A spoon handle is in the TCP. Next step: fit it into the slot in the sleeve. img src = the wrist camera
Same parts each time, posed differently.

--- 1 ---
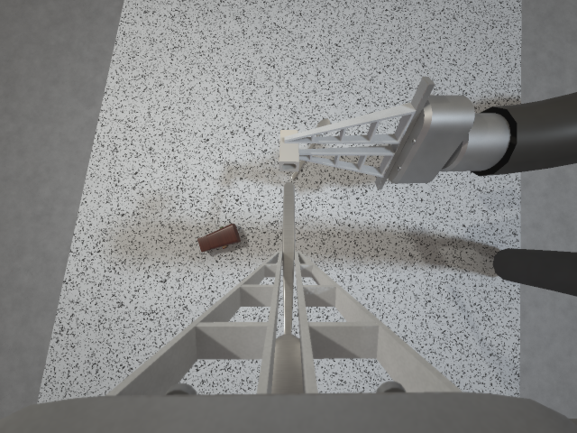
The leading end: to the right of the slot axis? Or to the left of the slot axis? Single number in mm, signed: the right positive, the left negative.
0.1

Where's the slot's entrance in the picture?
[289, 166]

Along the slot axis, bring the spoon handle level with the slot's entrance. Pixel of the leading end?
[289, 165]

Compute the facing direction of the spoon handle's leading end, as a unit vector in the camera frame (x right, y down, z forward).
[-0.01, -0.81, 0.58]

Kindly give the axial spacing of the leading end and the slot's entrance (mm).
22.5 mm

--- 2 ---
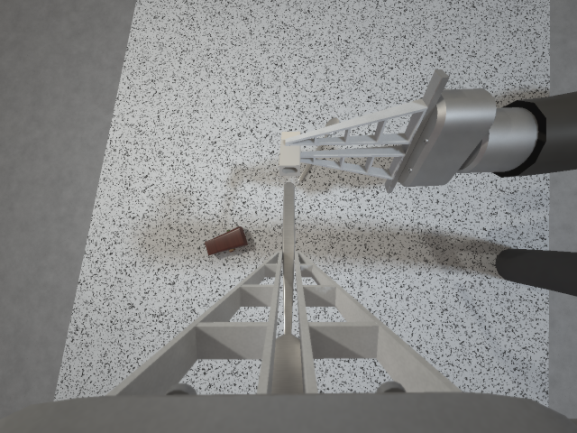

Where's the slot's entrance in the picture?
[289, 170]

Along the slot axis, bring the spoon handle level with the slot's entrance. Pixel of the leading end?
[289, 174]

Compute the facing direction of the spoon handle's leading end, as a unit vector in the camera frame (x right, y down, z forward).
[-0.01, -0.81, 0.58]

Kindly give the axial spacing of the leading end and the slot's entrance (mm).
10.7 mm
